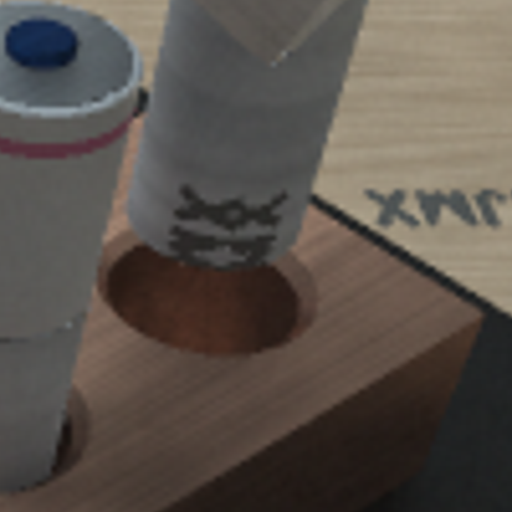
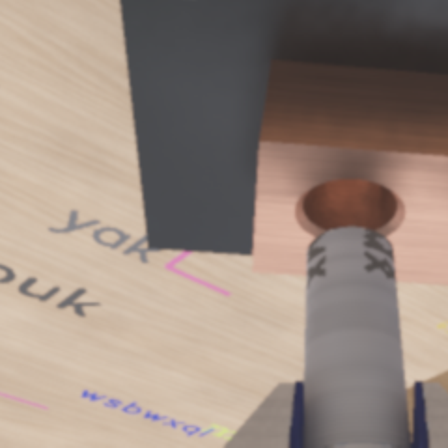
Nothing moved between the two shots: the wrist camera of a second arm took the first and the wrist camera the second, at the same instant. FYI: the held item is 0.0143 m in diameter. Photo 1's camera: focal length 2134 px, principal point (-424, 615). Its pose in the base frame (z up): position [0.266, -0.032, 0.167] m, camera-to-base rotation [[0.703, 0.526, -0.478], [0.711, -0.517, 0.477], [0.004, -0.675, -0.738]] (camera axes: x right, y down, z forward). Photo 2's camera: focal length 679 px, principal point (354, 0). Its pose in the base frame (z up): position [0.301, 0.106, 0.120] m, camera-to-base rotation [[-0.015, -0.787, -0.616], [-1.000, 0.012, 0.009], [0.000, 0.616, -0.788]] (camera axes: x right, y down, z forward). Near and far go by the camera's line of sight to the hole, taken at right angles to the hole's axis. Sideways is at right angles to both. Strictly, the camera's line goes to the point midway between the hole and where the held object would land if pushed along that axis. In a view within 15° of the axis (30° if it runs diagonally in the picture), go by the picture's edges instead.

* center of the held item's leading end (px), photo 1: (211, 218)
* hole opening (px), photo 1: (205, 283)
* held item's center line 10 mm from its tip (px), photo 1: (237, 119)
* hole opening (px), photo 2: (350, 213)
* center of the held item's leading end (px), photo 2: (350, 250)
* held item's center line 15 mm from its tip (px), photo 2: (353, 343)
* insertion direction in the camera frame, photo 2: [0.00, -0.62, 0.79]
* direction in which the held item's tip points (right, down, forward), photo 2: [-0.04, -0.61, 0.79]
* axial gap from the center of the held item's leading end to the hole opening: 6.3 mm
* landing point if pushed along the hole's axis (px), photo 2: (350, 217)
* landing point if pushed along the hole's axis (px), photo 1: (195, 278)

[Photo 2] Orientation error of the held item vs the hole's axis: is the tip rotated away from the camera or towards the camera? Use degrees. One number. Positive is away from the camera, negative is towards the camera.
0

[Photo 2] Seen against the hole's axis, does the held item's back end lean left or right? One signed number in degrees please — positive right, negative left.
2

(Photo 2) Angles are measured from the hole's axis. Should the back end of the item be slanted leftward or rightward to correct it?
It should be slanted leftward.

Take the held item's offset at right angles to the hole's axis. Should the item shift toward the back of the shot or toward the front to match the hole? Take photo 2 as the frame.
Toward the front

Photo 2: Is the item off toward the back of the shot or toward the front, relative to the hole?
Toward the back
